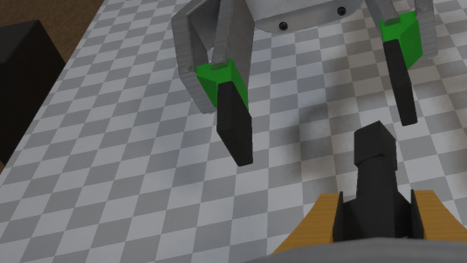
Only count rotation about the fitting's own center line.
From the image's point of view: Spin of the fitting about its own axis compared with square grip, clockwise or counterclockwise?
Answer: counterclockwise

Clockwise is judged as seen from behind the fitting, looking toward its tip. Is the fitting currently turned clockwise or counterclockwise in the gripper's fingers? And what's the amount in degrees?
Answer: counterclockwise, 29°

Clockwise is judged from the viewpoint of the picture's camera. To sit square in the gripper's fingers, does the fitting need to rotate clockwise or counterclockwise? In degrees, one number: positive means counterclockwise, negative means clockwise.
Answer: -29
